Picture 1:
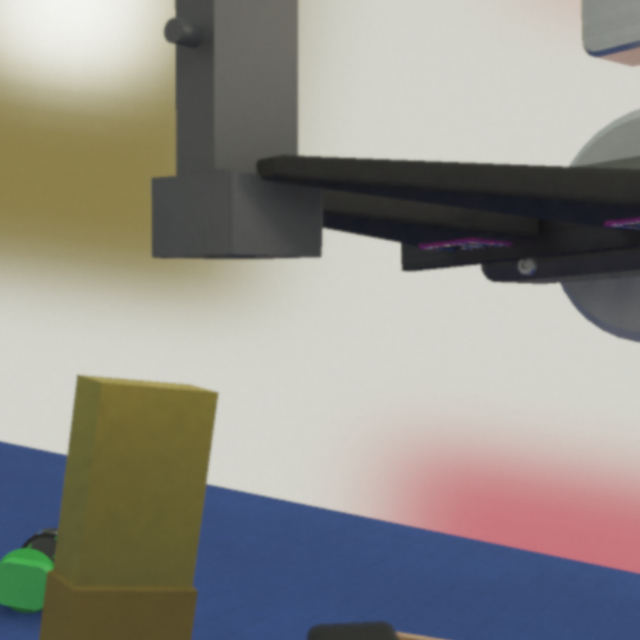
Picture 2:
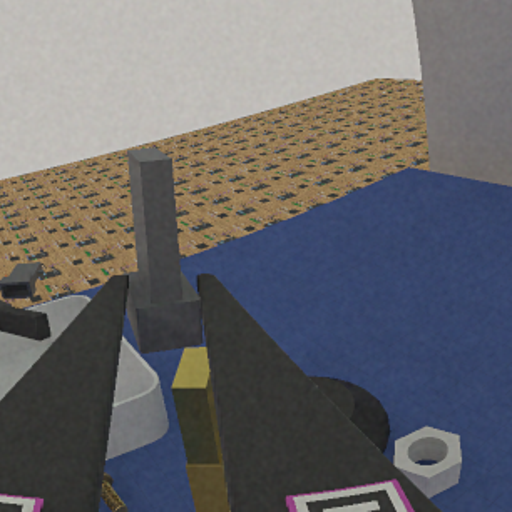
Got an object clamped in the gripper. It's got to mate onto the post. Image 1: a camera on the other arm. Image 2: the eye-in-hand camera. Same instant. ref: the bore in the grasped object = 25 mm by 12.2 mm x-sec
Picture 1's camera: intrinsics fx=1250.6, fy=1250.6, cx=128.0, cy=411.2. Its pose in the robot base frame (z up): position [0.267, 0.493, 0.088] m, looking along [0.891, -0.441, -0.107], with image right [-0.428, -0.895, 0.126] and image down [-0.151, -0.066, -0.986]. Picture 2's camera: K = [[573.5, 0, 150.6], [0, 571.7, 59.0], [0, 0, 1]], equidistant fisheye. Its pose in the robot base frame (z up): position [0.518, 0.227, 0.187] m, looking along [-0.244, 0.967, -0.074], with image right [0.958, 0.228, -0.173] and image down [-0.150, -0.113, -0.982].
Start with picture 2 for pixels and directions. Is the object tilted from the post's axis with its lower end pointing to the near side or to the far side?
near side
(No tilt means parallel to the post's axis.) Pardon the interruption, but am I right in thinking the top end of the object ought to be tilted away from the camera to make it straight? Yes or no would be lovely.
No
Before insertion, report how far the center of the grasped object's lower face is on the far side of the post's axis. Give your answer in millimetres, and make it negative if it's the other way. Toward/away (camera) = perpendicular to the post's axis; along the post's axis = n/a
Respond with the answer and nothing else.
-11.8
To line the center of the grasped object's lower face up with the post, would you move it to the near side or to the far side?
far side
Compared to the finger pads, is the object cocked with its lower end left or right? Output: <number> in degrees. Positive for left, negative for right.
-4
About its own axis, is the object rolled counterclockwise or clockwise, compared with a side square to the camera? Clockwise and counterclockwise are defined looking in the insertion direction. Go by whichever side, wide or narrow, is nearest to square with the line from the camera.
counterclockwise
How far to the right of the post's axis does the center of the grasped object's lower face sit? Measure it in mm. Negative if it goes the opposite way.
-7.7
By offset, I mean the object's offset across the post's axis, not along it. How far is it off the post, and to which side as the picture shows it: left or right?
7.7 mm to the left
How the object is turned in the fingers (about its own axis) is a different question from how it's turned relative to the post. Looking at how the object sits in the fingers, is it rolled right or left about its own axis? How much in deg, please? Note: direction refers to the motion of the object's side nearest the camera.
right, 11°
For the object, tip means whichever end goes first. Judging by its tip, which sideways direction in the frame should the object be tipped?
Right
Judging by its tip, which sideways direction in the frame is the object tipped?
Left
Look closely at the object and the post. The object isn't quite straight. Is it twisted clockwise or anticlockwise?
anticlockwise
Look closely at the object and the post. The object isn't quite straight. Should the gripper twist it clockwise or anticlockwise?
clockwise
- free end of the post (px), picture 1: (148, 383)
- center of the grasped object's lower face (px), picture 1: (239, 258)
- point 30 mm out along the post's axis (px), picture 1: (168, 221)
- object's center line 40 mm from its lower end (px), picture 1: (238, 37)
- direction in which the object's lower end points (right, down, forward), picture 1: [0.01, 1.00, 0.10]
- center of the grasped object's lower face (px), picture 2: (162, 328)
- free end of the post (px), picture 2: (194, 366)
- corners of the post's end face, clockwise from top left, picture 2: (184, 347), (215, 346), (205, 387), (171, 388)
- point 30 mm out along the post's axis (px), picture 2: (180, 293)
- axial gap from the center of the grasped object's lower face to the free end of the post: 25.2 mm
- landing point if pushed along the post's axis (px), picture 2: (175, 390)
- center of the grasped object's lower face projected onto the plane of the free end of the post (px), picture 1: (221, 391)
